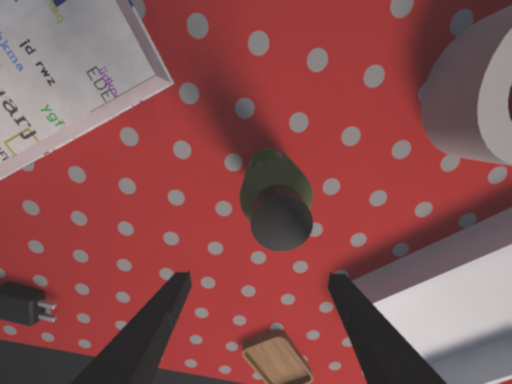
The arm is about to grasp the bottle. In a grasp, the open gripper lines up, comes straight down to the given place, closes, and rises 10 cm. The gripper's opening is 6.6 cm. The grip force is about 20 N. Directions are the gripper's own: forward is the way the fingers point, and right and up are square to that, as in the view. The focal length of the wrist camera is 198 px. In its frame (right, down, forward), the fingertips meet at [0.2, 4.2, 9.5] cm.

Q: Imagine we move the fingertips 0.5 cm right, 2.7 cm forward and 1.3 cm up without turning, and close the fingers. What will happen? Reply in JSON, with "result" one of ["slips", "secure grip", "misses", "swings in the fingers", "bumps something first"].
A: {"result": "slips"}
